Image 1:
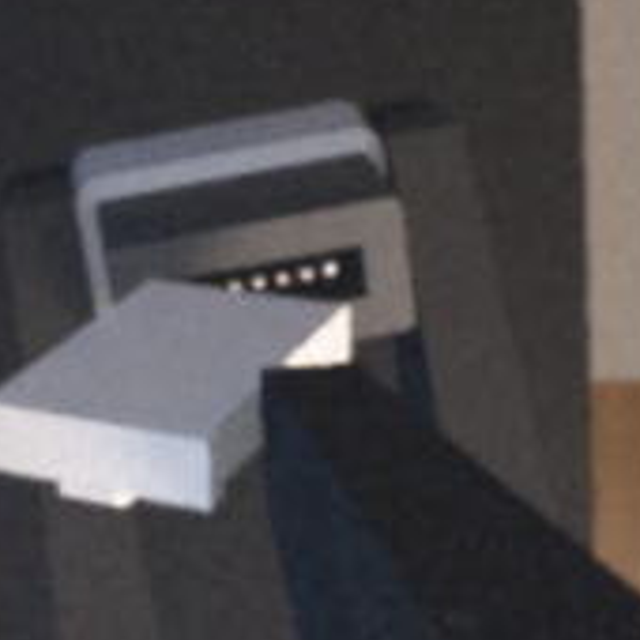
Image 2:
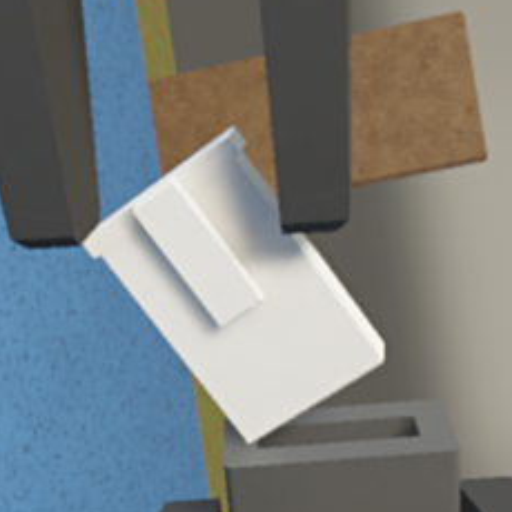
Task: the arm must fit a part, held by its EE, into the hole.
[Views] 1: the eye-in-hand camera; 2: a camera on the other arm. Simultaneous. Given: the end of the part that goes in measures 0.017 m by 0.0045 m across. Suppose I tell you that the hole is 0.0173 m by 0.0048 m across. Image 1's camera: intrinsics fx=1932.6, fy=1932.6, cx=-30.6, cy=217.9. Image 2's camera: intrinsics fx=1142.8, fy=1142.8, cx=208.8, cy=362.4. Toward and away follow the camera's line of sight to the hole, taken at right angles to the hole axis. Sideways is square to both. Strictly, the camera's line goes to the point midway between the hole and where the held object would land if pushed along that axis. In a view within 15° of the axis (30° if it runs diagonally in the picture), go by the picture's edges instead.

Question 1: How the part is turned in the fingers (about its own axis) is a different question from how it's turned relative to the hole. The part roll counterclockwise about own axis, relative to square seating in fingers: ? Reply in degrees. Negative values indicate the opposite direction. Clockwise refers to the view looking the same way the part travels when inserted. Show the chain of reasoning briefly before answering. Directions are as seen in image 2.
Across its tip, its midline runs from [252, 435] to [384, 354]
Square in the fingers, that would run from [252, 435] to [384, 353]
So it's rolled about 1° clockwise
Final answer: -1
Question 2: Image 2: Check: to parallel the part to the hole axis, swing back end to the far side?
no
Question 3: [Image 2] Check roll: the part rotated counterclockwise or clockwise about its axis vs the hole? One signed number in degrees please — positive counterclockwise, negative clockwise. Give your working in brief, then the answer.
Across its tip, its midline runs from [252, 435] to [384, 354]
Matched to the hole, that would run from [252, 439] to [384, 351]
So it's rolled about 7° clockwise
Final answer: -7
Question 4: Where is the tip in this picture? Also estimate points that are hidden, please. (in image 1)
[248, 317]
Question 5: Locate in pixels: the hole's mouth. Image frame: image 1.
[261, 290]
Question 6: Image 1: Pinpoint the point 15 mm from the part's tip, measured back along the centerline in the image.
[166, 385]
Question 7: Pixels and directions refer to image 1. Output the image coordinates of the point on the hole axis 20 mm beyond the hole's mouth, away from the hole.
[304, 394]
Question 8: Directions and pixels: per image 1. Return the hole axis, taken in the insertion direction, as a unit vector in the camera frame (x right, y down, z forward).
[-0.01, -0.35, 0.94]
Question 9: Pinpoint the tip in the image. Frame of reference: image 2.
[317, 395]
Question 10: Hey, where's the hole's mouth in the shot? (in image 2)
[336, 432]
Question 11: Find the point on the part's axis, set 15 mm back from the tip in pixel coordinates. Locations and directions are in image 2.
[233, 284]
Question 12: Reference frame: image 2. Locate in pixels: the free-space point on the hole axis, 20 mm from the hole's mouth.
[326, 255]
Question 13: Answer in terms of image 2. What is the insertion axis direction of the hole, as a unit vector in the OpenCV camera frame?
[0.10, 0.91, 0.41]
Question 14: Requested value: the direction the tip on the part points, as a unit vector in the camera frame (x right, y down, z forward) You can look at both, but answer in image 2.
[0.60, 0.77, 0.23]
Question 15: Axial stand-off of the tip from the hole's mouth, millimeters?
4.6 mm
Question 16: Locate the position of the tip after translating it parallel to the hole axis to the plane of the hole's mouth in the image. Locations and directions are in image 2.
[319, 433]
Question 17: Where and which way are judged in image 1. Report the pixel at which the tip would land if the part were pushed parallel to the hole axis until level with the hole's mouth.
[240, 295]
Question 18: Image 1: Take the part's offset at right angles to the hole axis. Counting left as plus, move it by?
-1.8 mm
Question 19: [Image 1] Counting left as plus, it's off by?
1.8 mm
